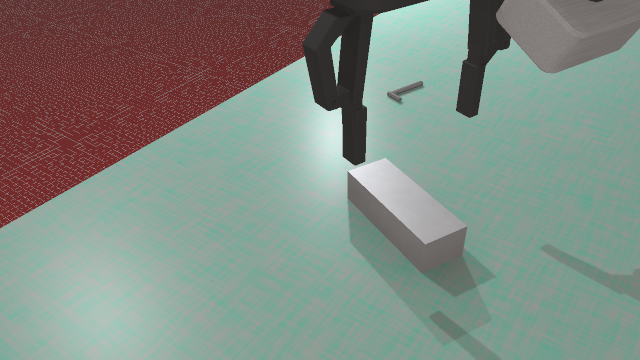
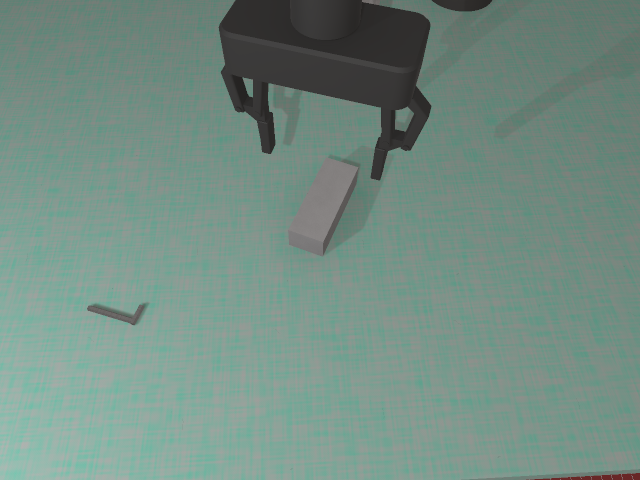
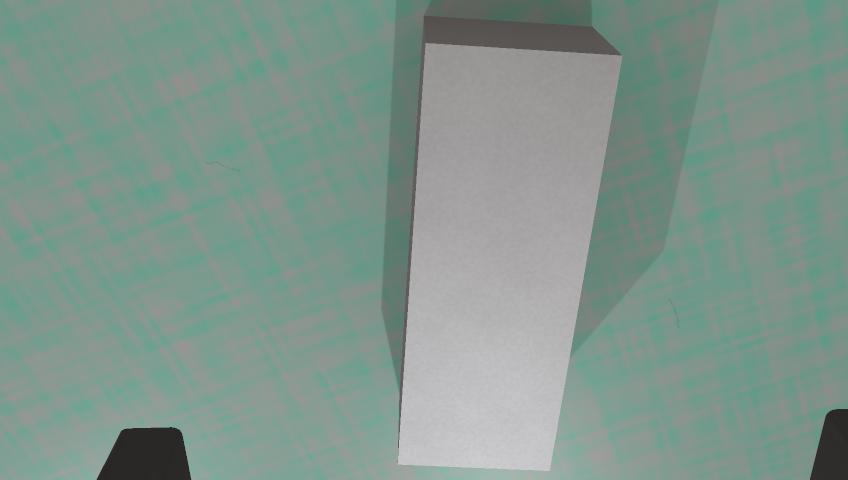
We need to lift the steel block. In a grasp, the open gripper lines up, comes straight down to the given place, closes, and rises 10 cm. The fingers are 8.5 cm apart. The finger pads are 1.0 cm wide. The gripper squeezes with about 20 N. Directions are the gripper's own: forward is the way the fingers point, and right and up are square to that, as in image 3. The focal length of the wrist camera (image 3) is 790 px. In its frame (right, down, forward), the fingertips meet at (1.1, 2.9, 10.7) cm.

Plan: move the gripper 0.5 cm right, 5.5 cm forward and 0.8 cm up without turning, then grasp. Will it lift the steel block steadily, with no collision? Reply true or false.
true
